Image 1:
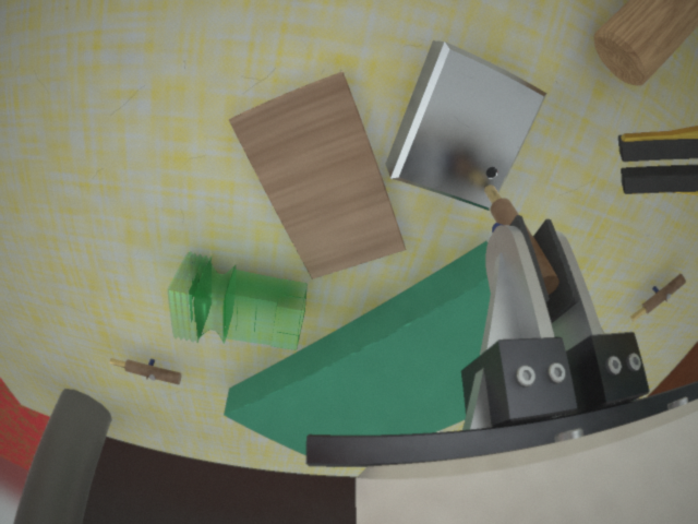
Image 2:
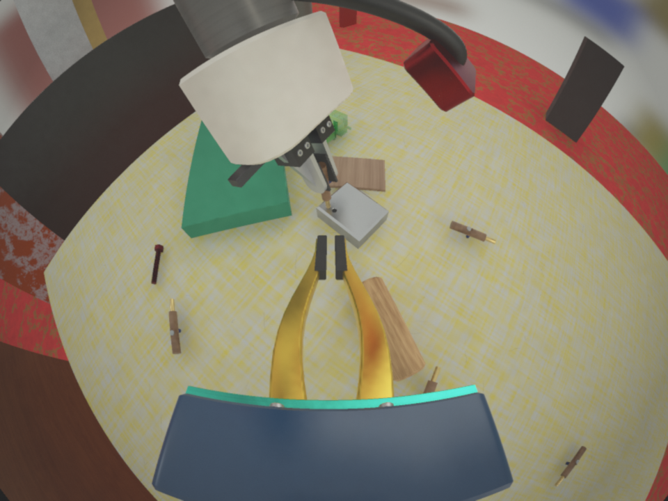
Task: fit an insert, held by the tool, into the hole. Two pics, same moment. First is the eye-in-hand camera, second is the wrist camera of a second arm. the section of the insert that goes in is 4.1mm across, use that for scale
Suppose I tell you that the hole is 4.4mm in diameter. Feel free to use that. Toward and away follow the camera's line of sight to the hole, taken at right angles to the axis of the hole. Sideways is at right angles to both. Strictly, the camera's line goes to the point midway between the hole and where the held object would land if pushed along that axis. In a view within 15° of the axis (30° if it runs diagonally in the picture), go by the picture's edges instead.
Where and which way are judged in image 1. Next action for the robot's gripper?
Tilt the insert's back end 5.1 deg to the right and 2.9 deg toward the viewer, pivoting on its tip. Move the insert 4.8 mm to the right and 3.4 mm toward the viewer. Then slide it straight in.
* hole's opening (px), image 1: (491, 172)
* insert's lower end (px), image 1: (489, 189)
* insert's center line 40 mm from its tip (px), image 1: (534, 265)
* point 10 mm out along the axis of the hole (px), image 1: (503, 184)
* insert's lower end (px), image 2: (328, 206)
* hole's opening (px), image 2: (334, 210)
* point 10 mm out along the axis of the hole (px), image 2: (334, 203)
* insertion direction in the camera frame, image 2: [0.01, 0.46, 0.89]
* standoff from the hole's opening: 1.7 mm
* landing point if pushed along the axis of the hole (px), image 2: (328, 207)
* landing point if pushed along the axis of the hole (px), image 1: (487, 187)
